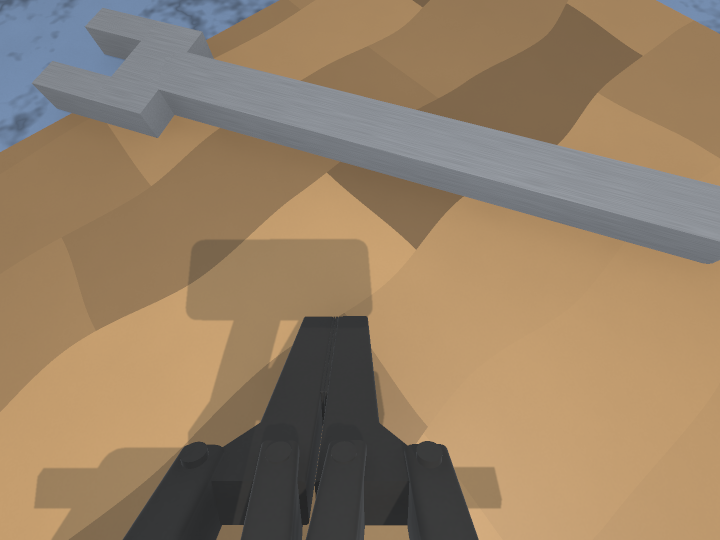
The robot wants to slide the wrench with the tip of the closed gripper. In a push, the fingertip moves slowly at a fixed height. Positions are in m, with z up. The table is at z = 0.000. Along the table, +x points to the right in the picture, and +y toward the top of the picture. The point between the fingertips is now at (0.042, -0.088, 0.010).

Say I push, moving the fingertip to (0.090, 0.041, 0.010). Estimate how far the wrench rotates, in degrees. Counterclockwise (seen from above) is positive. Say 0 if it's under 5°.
28

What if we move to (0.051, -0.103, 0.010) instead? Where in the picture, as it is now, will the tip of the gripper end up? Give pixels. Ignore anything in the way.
(363, 378)
